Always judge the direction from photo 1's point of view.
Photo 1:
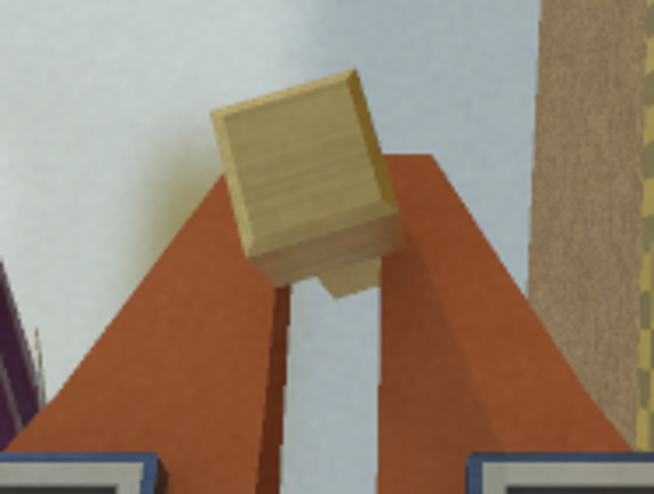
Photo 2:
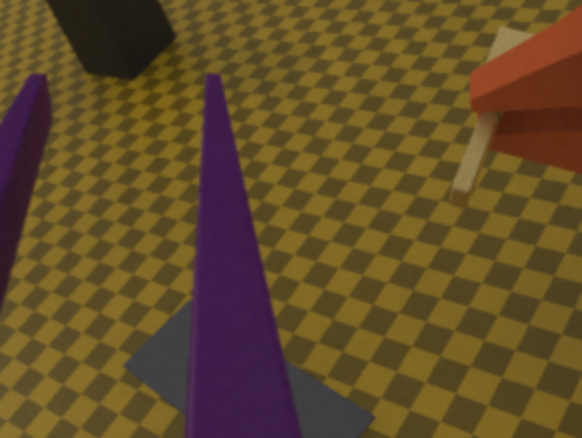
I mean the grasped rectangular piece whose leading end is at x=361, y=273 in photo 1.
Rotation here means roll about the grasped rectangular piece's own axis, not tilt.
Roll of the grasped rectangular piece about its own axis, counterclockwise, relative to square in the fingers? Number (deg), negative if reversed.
+17
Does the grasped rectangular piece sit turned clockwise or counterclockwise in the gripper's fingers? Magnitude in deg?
Counterclockwise, 17 degrees
